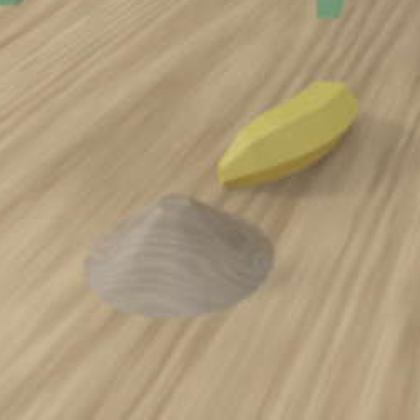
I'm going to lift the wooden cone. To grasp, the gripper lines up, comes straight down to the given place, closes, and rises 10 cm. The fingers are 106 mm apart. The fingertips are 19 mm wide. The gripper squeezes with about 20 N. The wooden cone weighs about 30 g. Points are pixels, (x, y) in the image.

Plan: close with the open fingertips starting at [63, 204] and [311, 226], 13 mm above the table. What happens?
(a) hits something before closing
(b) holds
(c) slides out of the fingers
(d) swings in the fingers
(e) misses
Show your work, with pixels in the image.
Way in: clear.
The fingers overlap it by 14 mm from their tips.
They meet a corner or a slope.
That's too steep for friction to hold.
Answer: c
